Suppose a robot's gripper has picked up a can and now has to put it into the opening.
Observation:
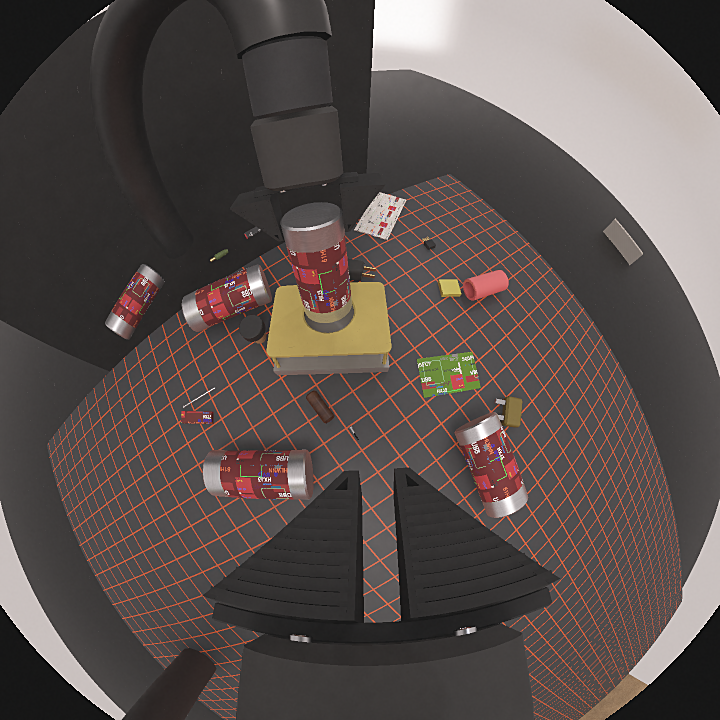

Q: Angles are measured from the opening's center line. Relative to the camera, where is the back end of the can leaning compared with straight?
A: Away from the camera
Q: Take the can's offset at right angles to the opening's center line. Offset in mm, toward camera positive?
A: -2.7 mm
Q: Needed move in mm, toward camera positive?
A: 2.7 mm
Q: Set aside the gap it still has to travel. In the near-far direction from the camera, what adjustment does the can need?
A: Move it nearer the camera.
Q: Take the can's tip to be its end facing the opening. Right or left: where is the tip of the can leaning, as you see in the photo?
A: right
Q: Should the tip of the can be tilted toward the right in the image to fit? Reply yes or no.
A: no
